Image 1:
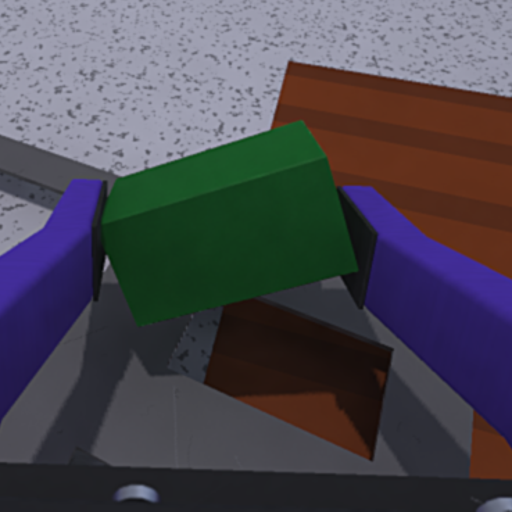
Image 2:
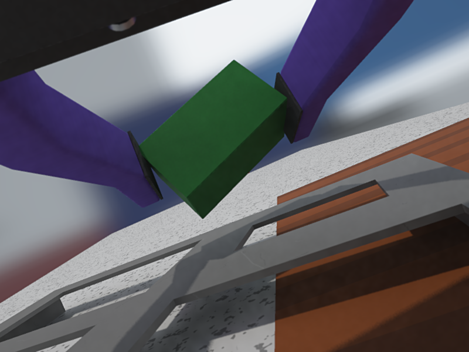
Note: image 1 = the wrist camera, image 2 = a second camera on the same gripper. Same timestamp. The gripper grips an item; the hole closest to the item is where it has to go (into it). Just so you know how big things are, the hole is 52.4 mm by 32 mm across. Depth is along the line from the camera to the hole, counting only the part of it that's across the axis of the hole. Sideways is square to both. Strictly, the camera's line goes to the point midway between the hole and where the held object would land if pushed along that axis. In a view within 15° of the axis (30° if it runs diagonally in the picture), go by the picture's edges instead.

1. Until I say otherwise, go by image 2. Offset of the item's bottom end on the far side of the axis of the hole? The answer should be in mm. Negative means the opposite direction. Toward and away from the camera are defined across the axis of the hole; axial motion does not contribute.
5.7
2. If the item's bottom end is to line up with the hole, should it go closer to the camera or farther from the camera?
Closer
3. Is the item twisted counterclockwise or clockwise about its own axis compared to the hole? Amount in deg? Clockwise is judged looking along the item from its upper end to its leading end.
24.7° counterclockwise
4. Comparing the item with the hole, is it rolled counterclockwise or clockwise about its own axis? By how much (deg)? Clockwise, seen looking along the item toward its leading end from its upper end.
24.7° counterclockwise
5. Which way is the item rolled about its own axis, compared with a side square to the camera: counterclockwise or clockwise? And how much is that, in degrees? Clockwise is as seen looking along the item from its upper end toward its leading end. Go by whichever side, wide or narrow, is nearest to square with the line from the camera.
14.3° counterclockwise
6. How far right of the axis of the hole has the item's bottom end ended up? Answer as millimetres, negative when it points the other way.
-14.9
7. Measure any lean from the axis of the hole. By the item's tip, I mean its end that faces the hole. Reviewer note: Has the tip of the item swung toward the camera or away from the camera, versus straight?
The tip has swung 19.4° toward the camera.
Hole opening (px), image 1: (281, 357)
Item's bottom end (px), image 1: (239, 268)
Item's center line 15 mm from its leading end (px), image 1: (221, 214)
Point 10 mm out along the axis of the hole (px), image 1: (288, 337)
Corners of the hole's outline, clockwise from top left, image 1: (211, 277), (394, 348), (373, 462), (165, 367)
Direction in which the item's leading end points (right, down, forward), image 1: [0.34, 0.89, 0.29]
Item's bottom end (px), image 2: (242, 162)
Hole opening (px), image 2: (308, 213)
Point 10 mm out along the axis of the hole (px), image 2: (297, 187)
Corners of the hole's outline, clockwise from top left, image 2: (252, 225), (375, 179), (389, 195), (233, 251)
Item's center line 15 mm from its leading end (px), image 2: (215, 139)
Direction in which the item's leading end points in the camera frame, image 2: [0.72, 0.62, -0.32]
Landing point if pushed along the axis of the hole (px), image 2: (270, 225)
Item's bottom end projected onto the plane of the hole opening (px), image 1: (228, 326)
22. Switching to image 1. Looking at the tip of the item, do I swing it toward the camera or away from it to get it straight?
Away
